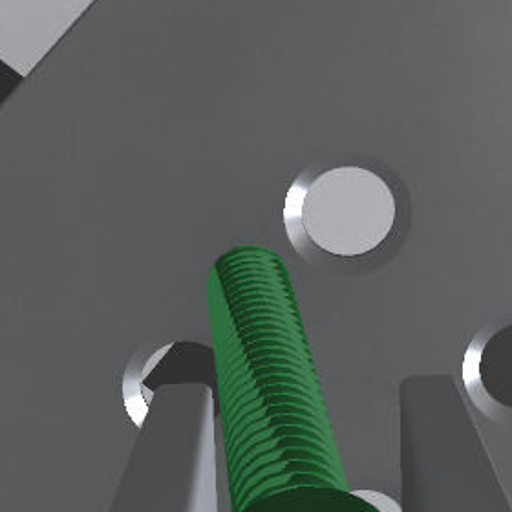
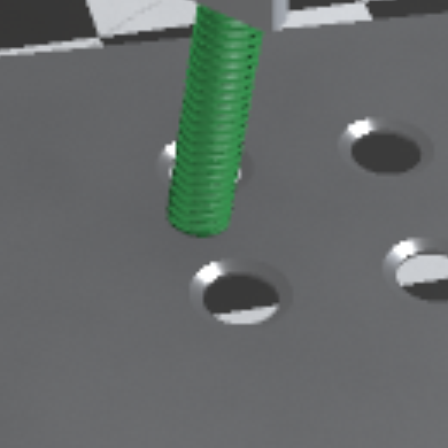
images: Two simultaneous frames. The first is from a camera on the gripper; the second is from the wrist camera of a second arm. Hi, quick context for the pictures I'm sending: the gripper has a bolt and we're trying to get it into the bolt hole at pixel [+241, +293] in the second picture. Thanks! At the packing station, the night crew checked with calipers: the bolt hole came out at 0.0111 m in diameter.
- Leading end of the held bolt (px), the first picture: x=248, y=282
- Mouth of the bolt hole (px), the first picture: x=185, y=388
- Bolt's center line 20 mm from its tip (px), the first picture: x=263, y=364
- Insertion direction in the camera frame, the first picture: [-0.02, -0.15, 0.99]
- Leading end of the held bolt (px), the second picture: x=197, y=218
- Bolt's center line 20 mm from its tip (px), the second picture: x=215, y=110
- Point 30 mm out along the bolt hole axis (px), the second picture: x=246, y=132
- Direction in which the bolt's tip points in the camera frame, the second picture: [-0.12, 0.80, 0.59]
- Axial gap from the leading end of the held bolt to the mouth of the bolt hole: 2 mm
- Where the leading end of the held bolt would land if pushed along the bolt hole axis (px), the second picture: x=197, y=226
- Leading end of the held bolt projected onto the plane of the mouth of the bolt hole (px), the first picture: x=248, y=277
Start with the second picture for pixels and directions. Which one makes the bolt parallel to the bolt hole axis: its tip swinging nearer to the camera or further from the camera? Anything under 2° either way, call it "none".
Further
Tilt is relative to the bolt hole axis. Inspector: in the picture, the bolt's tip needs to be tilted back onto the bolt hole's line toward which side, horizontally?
Right
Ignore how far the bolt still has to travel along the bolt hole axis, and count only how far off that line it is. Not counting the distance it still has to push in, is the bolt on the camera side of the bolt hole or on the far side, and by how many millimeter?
On the far side, 14 mm.
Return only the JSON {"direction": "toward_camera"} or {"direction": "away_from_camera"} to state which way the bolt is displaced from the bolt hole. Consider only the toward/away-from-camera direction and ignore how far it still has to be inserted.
{"direction": "away_from_camera"}
